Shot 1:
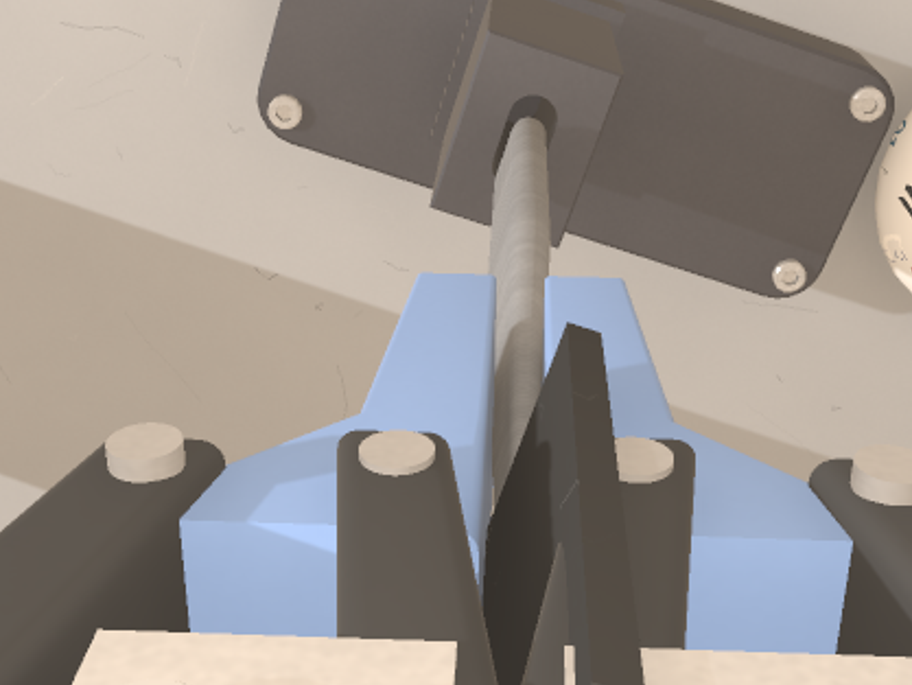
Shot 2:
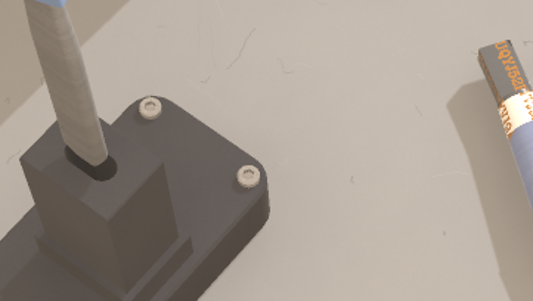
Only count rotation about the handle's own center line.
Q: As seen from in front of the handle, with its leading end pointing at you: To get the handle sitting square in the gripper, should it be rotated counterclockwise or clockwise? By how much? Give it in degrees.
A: 17 degrees clockwise
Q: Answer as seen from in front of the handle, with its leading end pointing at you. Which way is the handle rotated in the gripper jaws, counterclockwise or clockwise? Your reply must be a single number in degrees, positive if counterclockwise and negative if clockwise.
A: 17
